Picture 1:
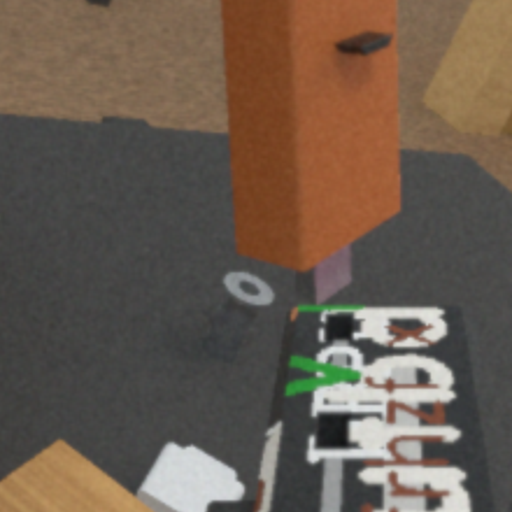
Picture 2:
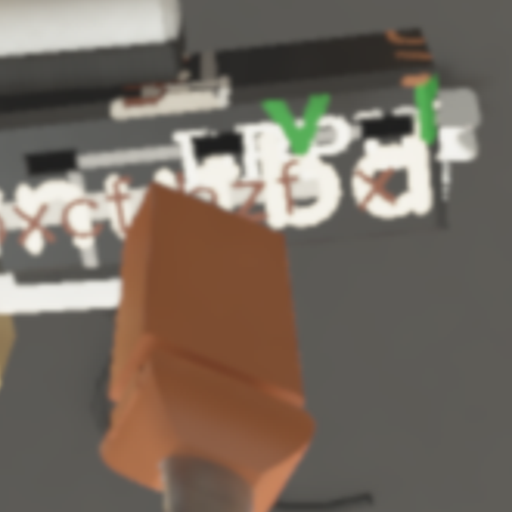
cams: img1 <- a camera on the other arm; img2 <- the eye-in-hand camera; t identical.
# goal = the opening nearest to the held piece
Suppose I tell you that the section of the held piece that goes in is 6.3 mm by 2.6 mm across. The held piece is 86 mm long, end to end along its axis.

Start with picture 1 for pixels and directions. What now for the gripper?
Turn the held piece 33° counterclockwise, as seen from its tail end. Move the held piece 0.5 mm right and 1.9 mm away from the camera. Then guide it straight in.
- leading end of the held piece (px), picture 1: [324, 291]
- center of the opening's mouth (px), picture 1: [332, 429]
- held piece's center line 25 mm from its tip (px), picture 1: [314, 62]
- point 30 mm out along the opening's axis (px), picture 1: [326, 179]
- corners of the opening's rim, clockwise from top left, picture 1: [318, 411], [348, 411], [347, 449], [315, 449]
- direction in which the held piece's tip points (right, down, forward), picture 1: [0.03, 0.96, 0.26]
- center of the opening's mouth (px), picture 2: [218, 145]
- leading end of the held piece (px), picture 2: [204, 207]
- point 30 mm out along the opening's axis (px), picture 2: [221, 257]
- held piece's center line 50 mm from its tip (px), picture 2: [207, 462]
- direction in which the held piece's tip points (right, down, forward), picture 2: [0.03, -0.33, 0.94]
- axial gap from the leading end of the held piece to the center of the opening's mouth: 18.1 mm
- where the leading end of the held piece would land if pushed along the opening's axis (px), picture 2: [204, 144]
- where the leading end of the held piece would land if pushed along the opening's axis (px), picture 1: [328, 439]
